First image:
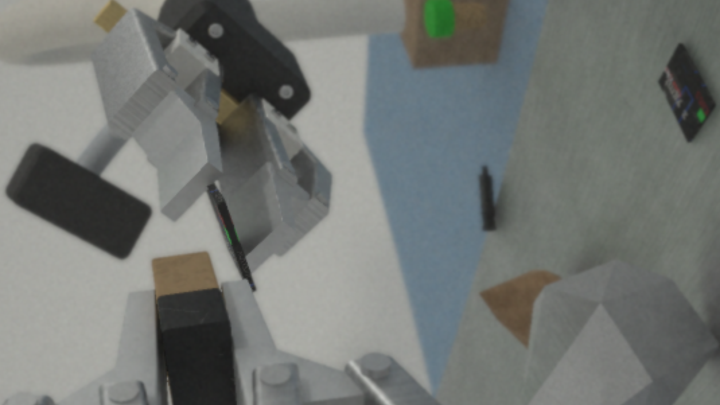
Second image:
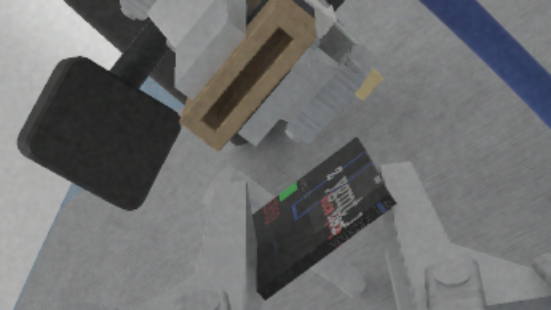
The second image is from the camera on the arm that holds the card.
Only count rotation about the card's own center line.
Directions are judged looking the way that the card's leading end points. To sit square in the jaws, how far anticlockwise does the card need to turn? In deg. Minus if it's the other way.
-30
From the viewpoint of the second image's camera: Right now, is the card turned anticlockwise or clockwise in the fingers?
anticlockwise
